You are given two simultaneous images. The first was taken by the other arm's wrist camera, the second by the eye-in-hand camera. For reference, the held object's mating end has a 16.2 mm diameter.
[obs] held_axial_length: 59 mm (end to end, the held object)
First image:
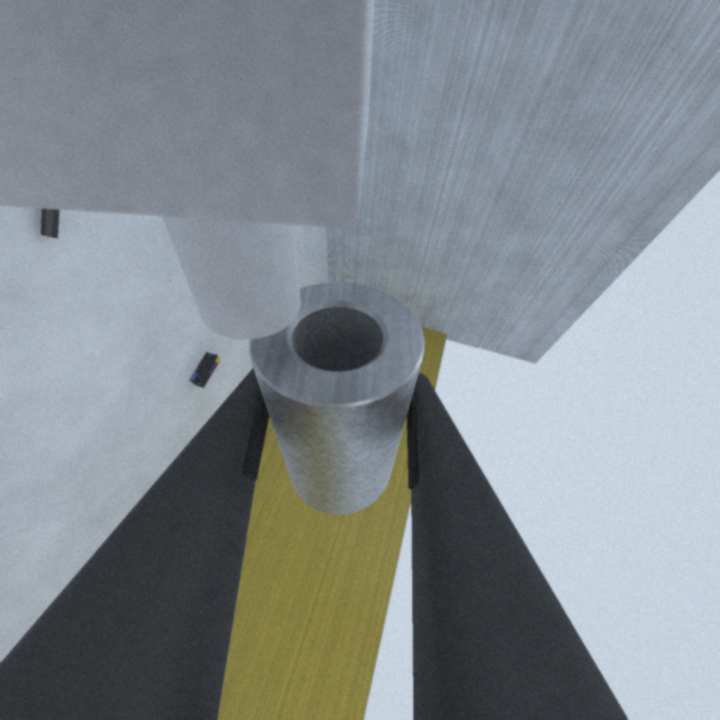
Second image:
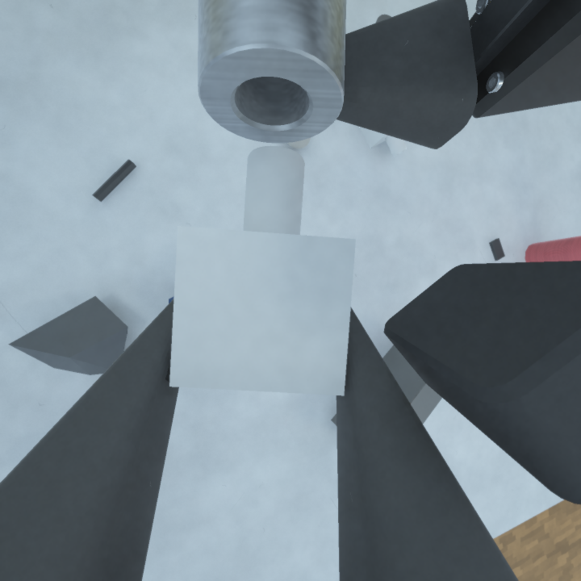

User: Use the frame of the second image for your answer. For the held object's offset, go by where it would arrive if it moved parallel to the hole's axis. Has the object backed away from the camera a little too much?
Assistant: Yes
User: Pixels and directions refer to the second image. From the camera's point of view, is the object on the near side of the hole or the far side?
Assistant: The far side.
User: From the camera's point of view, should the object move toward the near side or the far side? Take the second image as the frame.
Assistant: Toward the near side.
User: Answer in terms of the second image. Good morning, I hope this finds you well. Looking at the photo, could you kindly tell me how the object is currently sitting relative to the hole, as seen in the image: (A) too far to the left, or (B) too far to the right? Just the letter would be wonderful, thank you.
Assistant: B
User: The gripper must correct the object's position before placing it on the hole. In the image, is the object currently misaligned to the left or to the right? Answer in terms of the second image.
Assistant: To the right
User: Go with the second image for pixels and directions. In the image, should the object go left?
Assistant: Yes
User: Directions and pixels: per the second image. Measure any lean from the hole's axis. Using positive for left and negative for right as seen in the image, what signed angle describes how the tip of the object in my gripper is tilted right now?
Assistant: -3°
